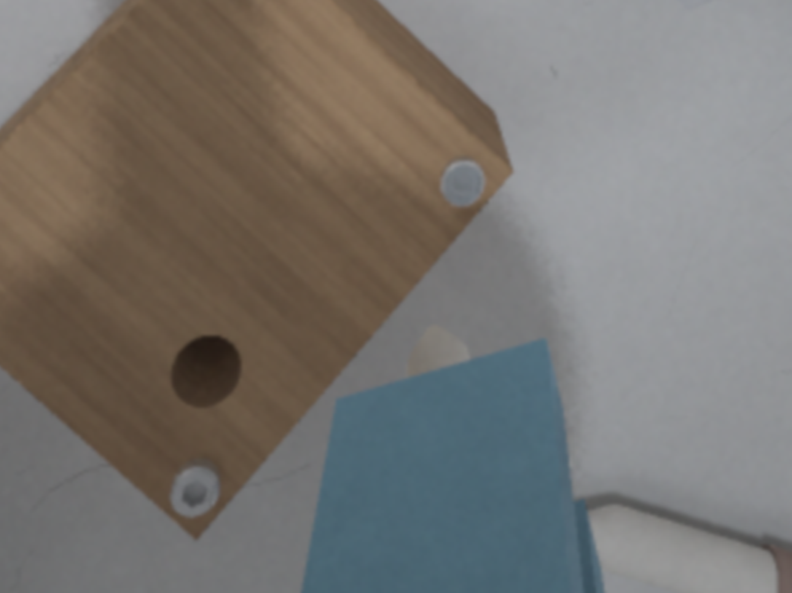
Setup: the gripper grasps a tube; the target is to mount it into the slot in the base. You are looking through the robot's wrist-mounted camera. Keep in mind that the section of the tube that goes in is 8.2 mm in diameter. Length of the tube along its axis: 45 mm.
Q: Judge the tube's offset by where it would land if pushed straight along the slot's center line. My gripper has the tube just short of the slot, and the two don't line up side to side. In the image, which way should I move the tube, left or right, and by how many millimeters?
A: Left, 30.6 mm
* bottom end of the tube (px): [433, 333]
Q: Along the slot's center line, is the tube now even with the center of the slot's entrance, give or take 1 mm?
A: no
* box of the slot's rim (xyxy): [170, 334, 241, 407]
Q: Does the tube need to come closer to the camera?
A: No.
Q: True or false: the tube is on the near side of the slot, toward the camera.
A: True
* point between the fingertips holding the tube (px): [469, 481]
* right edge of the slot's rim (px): [241, 368]
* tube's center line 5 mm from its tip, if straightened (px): [436, 357]
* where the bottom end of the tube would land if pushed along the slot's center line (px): [429, 297]
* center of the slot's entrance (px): [206, 371]
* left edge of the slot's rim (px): [170, 374]
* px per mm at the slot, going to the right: 7.5
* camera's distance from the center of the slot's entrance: 18.9 cm
